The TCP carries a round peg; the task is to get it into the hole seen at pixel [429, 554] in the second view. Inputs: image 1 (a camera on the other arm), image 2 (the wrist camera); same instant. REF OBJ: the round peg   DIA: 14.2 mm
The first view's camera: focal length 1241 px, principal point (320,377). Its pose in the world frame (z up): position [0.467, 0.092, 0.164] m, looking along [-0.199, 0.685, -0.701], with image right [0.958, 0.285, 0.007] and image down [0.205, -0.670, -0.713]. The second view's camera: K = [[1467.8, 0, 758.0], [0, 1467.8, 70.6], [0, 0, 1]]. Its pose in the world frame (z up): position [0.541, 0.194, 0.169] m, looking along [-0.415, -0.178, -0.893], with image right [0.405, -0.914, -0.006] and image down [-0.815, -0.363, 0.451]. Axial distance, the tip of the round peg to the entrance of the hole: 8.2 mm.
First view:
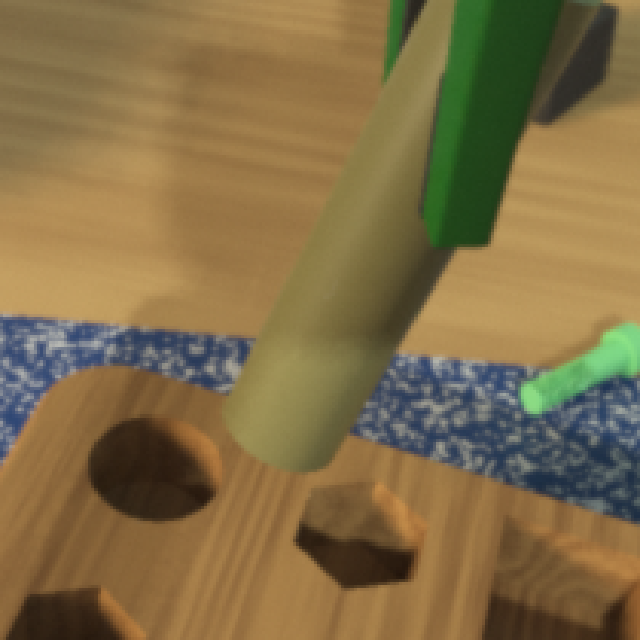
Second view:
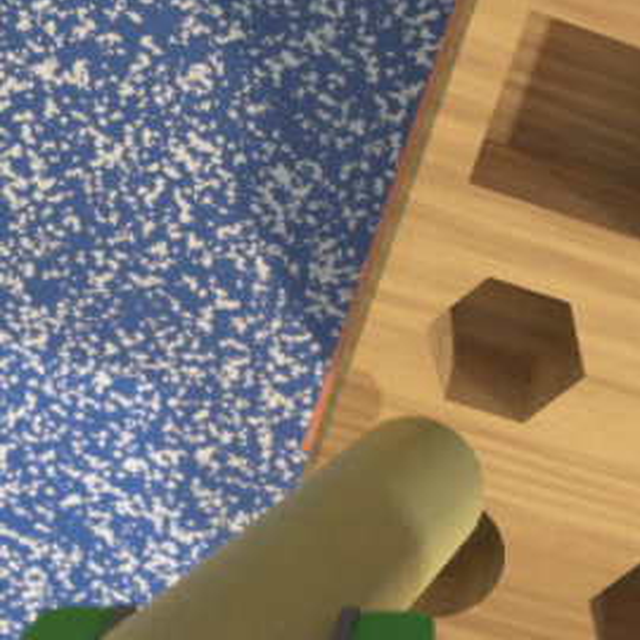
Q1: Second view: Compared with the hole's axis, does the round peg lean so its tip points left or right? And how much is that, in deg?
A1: Right, 13°
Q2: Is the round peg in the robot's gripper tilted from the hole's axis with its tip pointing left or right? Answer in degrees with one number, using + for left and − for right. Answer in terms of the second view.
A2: -13
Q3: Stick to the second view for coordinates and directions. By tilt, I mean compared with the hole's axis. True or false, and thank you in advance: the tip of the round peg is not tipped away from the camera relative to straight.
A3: False
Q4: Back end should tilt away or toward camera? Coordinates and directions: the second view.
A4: away
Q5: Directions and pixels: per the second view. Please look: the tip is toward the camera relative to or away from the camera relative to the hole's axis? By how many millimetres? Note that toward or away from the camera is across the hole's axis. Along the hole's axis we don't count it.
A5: Toward, 13.1 mm
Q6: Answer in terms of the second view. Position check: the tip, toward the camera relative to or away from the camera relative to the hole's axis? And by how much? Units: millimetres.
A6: Toward, 13.1 mm
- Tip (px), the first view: (280,429)
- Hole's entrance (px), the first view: (156,467)
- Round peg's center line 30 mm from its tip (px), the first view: (395,218)
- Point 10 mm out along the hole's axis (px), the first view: (163,411)
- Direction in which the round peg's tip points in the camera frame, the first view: [-0.41, 0.74, 0.53]
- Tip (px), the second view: (413,487)
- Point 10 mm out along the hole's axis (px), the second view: (413,616)
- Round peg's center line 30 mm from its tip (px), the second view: (286,611)
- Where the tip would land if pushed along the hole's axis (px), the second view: (426,441)
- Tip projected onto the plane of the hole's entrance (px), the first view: (269,473)
